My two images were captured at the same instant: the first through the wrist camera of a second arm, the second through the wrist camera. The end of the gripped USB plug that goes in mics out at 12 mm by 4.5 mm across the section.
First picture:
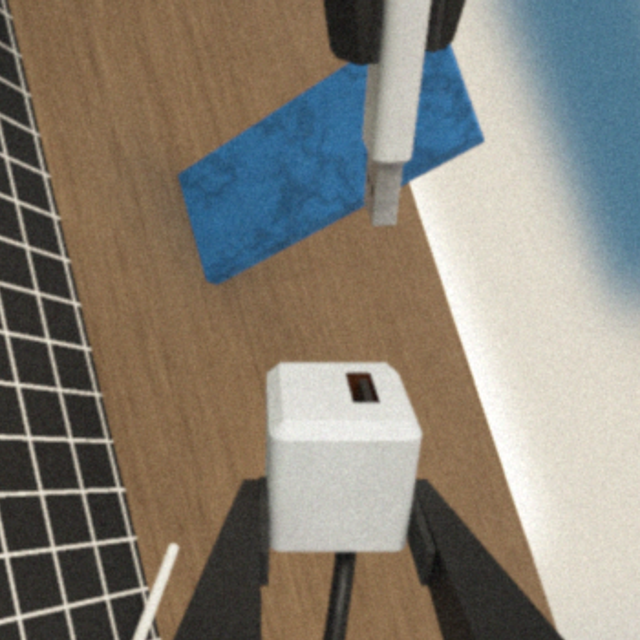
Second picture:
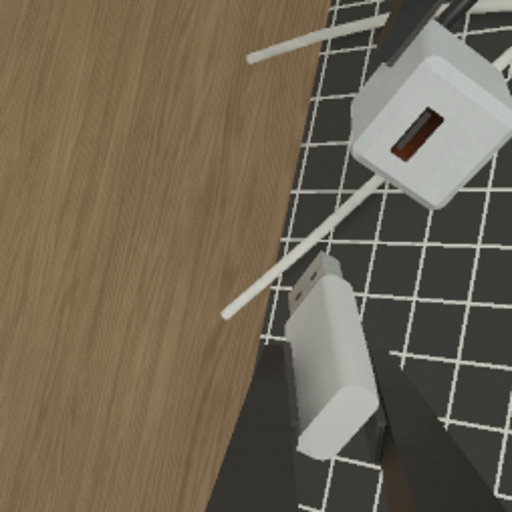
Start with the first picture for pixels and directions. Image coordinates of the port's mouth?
(362, 387)

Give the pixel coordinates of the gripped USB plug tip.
(379, 213)

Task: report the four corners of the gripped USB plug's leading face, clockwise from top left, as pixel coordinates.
(363, 201), (385, 201), (396, 226), (372, 226)

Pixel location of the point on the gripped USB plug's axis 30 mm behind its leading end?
(396, 38)

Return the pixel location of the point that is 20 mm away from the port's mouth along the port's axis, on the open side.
(372, 277)

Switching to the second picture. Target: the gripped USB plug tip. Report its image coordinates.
(313, 277)

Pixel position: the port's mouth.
(416, 135)

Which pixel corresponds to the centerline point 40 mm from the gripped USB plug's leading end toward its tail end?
(333, 398)

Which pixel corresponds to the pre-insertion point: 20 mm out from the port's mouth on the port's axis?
(423, 182)

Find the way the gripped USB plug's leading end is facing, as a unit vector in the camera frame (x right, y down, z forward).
[-0.03, -0.54, 0.84]

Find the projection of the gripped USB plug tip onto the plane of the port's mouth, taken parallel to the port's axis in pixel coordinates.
(316, 216)

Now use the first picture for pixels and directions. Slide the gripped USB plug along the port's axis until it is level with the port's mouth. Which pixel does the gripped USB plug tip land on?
(368, 328)

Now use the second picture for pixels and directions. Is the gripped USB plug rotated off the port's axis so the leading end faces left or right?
Left

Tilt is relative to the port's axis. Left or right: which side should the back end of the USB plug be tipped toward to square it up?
Left

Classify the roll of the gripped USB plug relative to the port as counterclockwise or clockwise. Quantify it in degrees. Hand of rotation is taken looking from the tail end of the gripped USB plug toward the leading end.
Counterclockwise, 1 degree

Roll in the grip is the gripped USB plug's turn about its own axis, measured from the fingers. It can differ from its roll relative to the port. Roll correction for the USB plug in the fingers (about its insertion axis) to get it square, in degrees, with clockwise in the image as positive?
-31°

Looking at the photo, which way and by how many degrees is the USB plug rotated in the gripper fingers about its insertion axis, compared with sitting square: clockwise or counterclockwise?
clockwise, 31°

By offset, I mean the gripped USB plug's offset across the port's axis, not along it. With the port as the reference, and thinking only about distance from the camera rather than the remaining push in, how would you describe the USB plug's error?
Further from the camera than the target

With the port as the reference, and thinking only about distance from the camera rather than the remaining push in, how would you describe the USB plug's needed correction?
Closer to the camera

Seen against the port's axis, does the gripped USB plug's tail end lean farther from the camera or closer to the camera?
Closer
